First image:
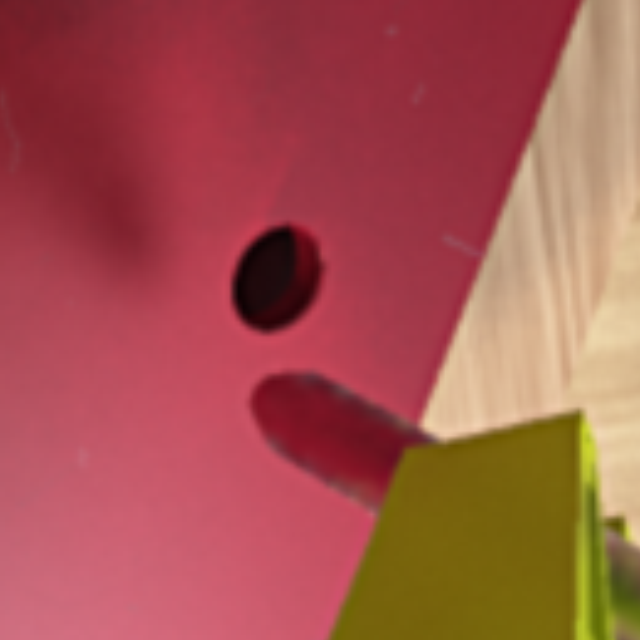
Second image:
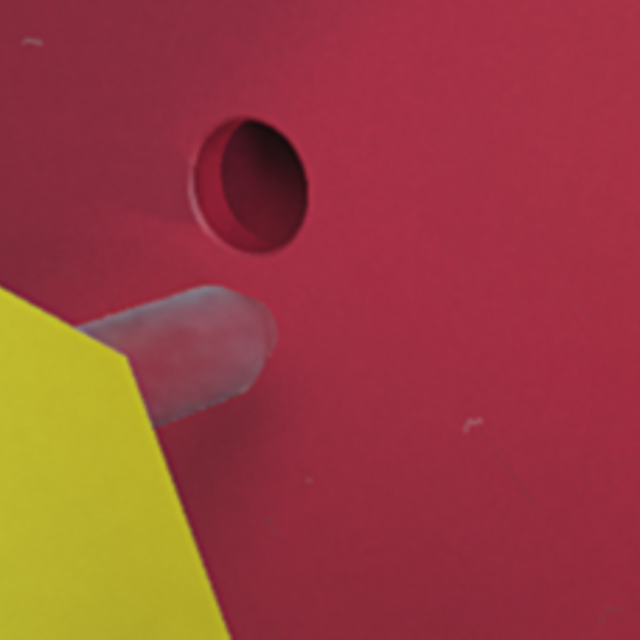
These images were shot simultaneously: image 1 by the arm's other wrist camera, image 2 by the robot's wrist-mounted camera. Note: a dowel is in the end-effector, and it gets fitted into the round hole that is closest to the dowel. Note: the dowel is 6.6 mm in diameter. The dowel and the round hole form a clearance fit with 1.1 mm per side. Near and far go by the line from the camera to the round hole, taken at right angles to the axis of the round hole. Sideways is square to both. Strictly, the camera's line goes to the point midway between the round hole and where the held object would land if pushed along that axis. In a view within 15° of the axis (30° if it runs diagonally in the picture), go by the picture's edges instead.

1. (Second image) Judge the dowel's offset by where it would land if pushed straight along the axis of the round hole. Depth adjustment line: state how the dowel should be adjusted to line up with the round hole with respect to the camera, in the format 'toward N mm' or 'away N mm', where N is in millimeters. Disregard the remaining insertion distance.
away 4 mm
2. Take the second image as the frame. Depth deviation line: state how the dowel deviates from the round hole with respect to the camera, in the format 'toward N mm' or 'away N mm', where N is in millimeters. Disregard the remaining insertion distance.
toward 4 mm
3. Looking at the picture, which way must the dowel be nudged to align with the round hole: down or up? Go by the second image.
Up
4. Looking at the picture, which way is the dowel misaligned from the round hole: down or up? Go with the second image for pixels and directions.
Down
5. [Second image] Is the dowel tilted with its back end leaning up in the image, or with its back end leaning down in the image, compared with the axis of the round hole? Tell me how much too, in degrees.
Up, 0.5°
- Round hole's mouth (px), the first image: (279, 278)
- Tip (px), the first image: (270, 397)
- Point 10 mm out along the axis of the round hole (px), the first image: (348, 313)
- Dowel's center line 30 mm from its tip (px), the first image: (525, 543)
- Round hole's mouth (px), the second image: (247, 186)
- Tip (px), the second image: (249, 329)
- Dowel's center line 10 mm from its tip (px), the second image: (162, 361)
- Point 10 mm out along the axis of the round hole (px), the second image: (168, 209)
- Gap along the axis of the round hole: 12 mm
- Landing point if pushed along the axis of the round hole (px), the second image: (339, 295)
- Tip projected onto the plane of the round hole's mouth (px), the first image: (191, 350)
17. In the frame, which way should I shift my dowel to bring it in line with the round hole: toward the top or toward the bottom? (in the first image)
top
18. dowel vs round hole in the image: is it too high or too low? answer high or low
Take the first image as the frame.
low
